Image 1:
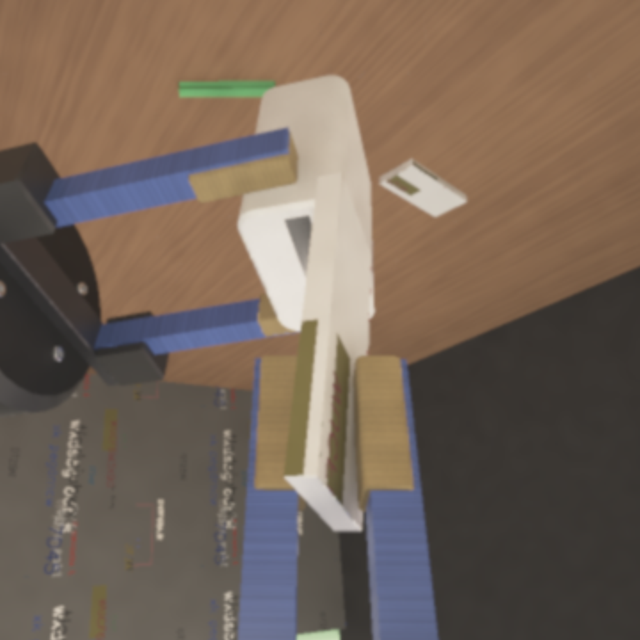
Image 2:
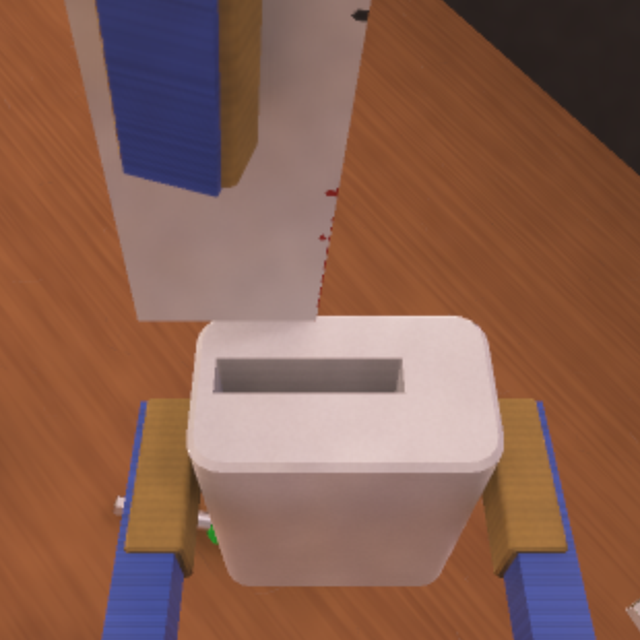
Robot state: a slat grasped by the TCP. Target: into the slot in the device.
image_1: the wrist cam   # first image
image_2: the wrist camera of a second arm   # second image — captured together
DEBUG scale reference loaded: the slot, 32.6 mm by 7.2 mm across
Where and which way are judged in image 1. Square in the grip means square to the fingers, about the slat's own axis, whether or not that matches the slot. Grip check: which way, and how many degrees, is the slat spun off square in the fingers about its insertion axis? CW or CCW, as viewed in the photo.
CCW 19°

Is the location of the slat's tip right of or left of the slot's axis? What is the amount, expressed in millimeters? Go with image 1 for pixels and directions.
right, 9 mm

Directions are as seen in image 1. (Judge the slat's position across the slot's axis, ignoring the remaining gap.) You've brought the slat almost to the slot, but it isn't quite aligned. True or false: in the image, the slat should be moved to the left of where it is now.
True

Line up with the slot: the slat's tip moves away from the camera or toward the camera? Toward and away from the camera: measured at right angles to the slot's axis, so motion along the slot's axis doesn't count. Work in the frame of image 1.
away

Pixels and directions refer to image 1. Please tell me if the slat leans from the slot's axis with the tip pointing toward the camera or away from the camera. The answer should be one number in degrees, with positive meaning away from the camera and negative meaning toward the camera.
-6

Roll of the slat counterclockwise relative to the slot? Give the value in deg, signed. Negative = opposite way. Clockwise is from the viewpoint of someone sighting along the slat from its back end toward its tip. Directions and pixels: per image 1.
3

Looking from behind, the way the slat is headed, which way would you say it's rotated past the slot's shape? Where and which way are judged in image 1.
Counterclockwise.
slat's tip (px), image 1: [346, 217]
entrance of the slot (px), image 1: [311, 259]
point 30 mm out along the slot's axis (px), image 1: [305, 340]
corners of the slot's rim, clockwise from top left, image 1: [283, 219], [309, 215], [335, 295], [313, 298]
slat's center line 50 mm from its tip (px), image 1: [334, 383]
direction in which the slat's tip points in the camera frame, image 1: [0.09, -0.81, 0.58]
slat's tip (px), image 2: [228, 306]
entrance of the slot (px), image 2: [309, 375]
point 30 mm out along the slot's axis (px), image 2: [308, 259]
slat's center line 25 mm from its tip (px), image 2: [225, 214]
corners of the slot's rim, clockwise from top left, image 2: [216, 357], [402, 357], [405, 393], [212, 393]
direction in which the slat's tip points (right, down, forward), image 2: [-0.09, 0.50, 0.86]
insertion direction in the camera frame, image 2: [0.00, 0.55, 0.83]
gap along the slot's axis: 2 mm
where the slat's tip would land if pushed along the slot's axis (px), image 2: [229, 312]
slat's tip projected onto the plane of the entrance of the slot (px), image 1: [346, 213]
